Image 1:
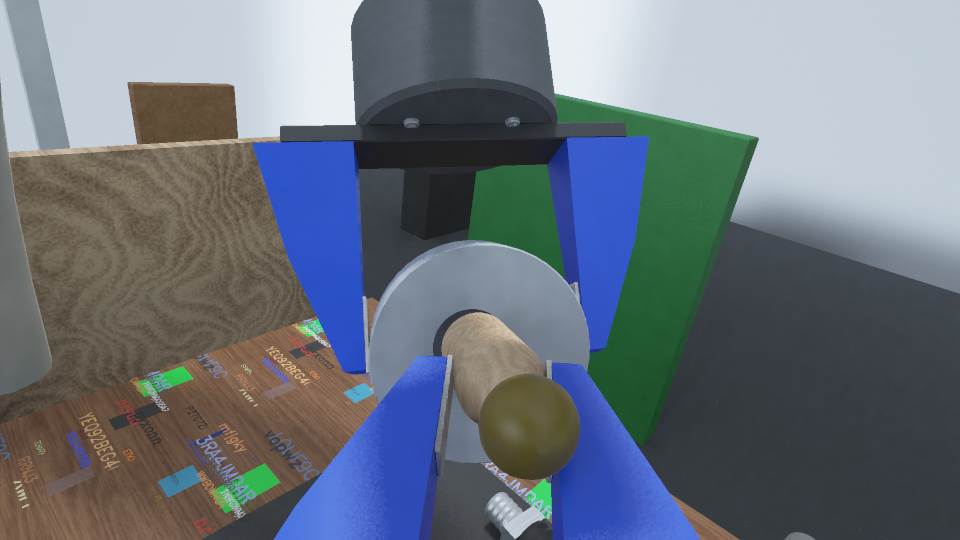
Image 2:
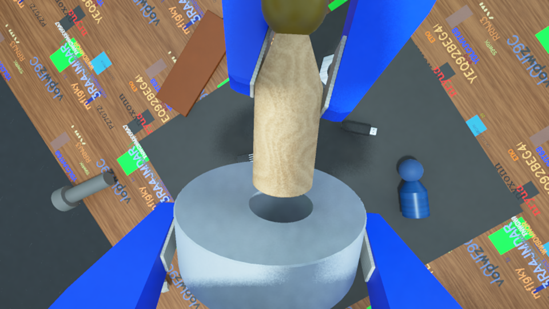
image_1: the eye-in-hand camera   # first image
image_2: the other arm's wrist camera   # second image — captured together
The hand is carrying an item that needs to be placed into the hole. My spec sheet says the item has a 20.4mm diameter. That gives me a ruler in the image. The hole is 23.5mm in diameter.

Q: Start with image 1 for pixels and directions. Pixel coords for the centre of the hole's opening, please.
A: (471, 346)
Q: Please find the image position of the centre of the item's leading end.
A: (476, 347)
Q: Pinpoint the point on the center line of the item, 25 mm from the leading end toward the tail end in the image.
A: (494, 374)
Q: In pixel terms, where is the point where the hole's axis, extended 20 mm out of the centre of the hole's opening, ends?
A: (483, 365)
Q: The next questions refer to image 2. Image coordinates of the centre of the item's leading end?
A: (282, 182)
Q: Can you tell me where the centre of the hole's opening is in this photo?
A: (280, 203)
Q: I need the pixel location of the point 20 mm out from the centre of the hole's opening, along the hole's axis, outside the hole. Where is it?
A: (284, 152)
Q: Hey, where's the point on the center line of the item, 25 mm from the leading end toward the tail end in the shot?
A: (287, 111)
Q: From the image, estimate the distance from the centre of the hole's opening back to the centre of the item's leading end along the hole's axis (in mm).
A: 10
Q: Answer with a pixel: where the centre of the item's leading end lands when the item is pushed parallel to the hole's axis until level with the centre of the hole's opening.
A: (280, 207)
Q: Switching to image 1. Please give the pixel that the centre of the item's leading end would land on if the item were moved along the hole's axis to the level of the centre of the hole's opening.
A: (471, 339)
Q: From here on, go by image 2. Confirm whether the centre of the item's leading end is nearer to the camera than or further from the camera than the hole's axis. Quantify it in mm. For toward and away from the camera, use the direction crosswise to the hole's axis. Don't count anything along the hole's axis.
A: 2 mm nearer
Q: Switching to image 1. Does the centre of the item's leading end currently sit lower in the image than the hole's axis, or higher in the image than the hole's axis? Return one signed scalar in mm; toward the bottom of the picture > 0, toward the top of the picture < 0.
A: -2
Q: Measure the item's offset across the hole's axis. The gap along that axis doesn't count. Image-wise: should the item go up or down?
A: Down
